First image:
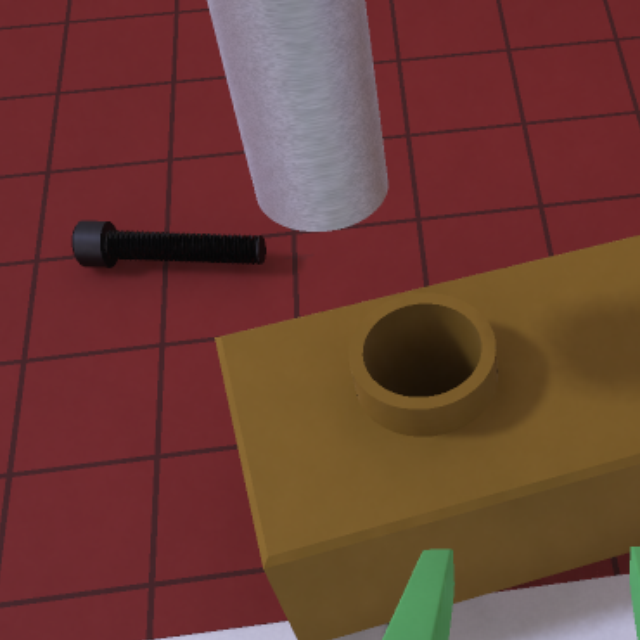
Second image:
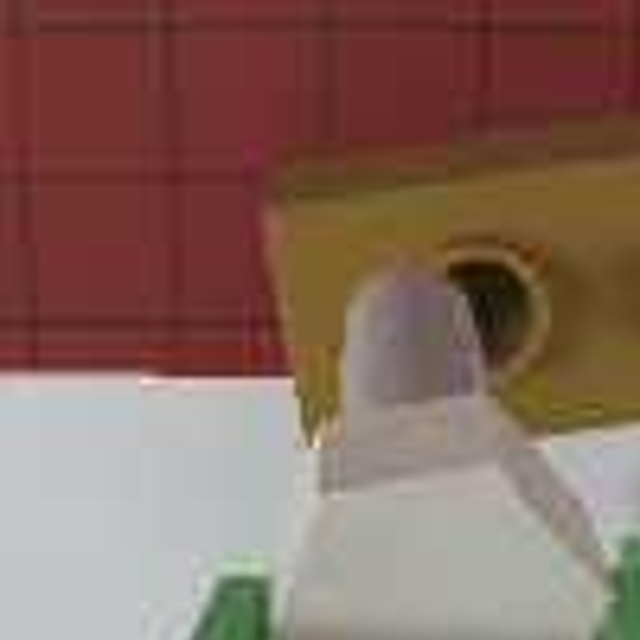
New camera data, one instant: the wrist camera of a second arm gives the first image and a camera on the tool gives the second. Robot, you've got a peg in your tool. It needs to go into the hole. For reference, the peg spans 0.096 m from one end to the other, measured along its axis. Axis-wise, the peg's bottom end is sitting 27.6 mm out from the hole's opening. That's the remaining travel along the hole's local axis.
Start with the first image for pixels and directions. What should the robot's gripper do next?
Tilt the peg's tail end 4 degrees towards the camera, pivoting on its leading end. Move the peg 9.5 mm right and 8.2 mm towards the camera. Then slide it straight in.
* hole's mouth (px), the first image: (422, 349)
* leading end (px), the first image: (322, 187)
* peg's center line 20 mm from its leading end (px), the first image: (297, 55)
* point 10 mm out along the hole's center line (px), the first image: (415, 306)
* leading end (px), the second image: (410, 327)
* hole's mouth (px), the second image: (476, 316)
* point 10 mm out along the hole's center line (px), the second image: (478, 337)
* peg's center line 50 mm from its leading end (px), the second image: (420, 448)
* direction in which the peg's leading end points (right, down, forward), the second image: [-0.04, -0.33, 0.94]
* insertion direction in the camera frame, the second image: [-0.02, -0.39, 0.92]
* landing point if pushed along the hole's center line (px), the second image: (410, 268)
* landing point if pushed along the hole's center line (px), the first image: (353, 319)
